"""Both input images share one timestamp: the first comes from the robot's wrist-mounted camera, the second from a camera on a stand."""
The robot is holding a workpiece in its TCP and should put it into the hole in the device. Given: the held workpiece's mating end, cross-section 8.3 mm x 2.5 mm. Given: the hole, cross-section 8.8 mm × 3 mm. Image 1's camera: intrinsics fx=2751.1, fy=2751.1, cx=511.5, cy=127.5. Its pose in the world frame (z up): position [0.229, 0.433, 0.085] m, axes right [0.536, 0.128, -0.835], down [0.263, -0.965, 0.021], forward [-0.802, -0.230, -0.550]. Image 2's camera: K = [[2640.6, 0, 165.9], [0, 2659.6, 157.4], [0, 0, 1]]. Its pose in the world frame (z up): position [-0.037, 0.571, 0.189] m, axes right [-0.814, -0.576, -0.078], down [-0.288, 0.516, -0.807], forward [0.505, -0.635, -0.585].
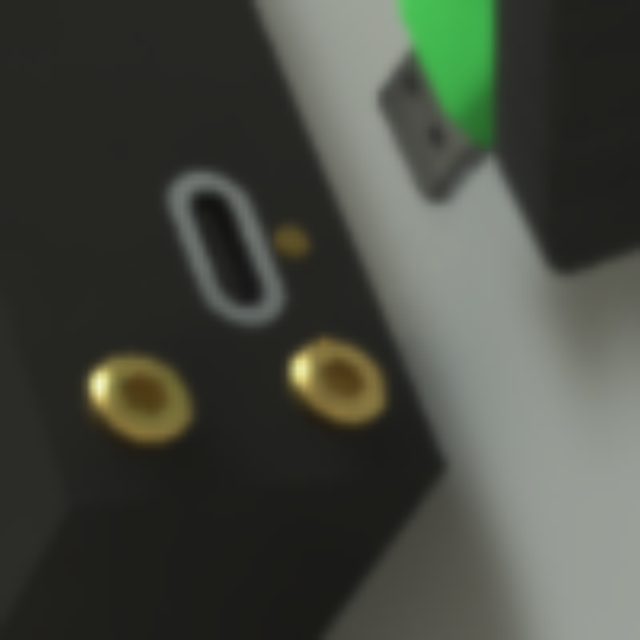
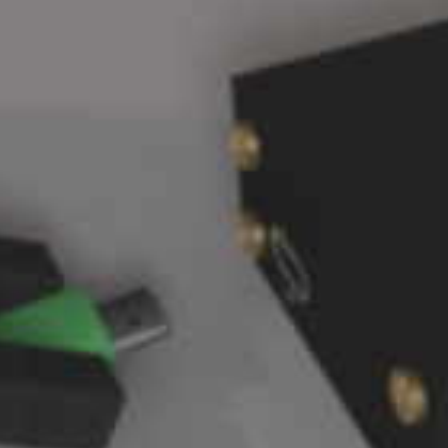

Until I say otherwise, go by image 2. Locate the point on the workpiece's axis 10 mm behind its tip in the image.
[74, 342]
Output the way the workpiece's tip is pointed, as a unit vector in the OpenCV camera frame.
[0.93, -0.33, 0.16]
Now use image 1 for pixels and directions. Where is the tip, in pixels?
[412, 149]
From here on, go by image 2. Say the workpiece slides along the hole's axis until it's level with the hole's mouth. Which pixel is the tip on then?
[278, 277]
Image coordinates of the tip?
[160, 310]
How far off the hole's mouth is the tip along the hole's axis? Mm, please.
14.0 mm
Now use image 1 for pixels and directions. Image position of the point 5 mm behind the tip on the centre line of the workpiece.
[457, 91]
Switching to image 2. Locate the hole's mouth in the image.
[289, 264]
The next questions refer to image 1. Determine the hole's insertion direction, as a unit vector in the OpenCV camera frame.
[-0.42, 0.63, 0.66]
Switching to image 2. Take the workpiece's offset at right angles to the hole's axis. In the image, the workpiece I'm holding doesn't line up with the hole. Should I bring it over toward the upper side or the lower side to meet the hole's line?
upper
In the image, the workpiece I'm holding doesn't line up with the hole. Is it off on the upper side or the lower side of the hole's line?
lower
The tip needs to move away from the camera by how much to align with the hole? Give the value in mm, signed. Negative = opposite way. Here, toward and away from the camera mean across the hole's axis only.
-6.1
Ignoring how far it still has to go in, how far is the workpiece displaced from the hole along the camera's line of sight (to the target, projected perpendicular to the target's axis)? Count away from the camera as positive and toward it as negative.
+6.1 mm
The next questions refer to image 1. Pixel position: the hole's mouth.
[226, 247]
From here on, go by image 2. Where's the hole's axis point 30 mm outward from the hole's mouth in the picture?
[26, 338]
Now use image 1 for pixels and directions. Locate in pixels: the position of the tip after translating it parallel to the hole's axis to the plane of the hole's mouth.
[318, 298]
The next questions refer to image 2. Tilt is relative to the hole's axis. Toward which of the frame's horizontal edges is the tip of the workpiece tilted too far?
Toward the top edge
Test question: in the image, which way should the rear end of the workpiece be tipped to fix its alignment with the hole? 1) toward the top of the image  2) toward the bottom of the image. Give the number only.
1
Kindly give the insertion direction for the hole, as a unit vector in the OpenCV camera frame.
[0.94, -0.25, 0.22]
